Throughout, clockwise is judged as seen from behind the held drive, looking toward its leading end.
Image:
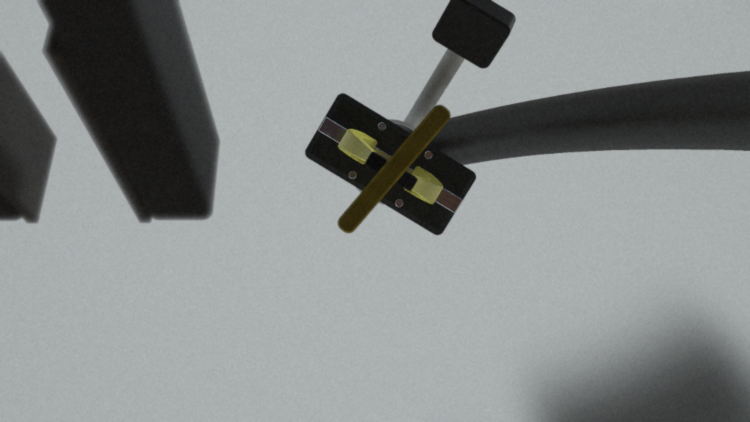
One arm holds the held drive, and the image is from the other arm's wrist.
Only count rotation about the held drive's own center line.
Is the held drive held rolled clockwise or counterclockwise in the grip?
counterclockwise
